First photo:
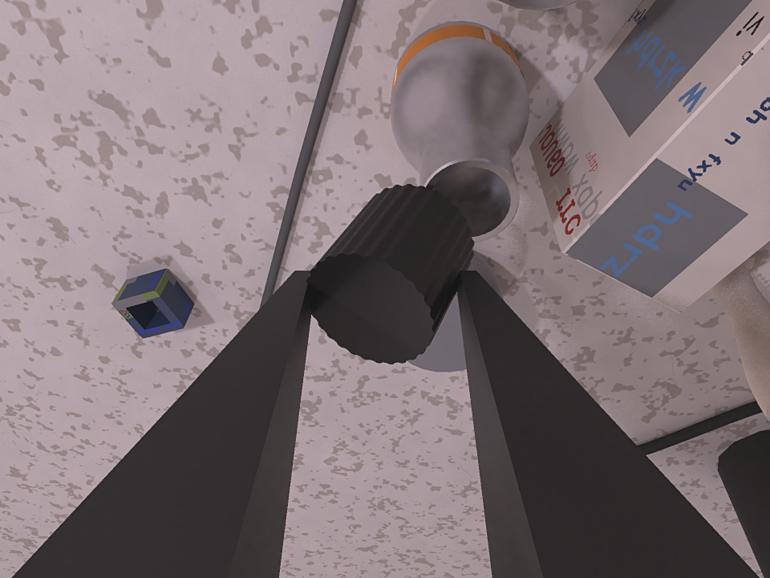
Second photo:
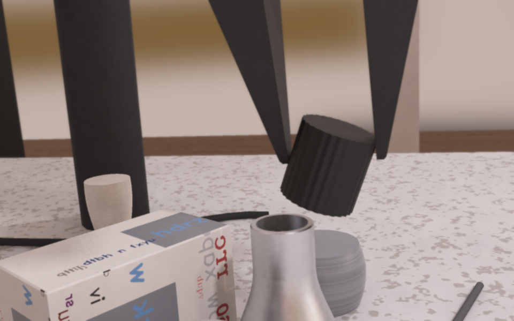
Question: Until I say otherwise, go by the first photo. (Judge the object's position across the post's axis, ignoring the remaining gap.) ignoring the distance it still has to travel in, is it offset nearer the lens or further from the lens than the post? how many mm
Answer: further from the lens, 3.4 mm

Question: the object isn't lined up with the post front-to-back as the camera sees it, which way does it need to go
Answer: forward, toward the camera

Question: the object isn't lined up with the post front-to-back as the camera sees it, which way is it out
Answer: back, away from the camera

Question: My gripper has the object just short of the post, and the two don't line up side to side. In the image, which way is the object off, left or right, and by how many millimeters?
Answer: Left, 12.4 mm

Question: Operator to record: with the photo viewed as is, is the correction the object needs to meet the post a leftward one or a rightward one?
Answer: Rightward

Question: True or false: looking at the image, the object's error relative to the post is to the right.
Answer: False

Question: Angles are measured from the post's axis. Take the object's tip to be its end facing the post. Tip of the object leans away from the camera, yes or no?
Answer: Yes

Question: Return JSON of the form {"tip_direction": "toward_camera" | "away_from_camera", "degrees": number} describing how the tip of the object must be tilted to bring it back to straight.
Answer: {"tip_direction": "toward_camera", "degrees": 3}

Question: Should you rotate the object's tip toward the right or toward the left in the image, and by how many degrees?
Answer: Toward the left, 20°

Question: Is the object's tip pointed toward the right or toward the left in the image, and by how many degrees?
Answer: Toward the right, 20°
